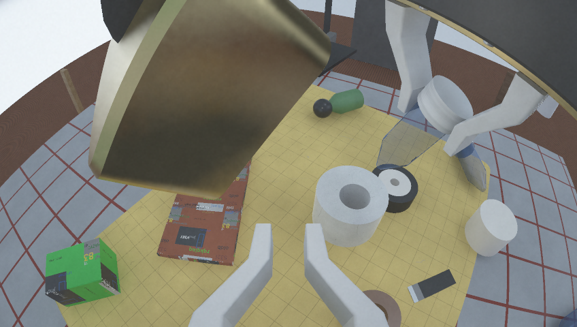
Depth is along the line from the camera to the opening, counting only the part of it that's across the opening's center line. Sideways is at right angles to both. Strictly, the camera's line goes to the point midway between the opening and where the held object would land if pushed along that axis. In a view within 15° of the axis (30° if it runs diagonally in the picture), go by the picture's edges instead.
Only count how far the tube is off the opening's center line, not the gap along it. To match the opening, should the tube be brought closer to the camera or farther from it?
Closer
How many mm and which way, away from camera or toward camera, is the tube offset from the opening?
9 mm away from the camera.
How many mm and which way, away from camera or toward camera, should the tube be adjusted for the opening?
9 mm toward the camera.
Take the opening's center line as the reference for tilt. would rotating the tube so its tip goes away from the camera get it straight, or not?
no
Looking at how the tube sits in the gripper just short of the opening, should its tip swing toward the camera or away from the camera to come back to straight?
Its tip should swing 7° toward the camera.
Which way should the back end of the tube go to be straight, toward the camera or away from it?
Away from the camera, by 7°.
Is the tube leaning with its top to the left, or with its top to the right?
Top to the right
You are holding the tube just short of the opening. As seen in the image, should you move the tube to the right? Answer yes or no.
No
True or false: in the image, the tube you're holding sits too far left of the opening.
False
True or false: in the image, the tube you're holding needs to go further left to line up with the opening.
True
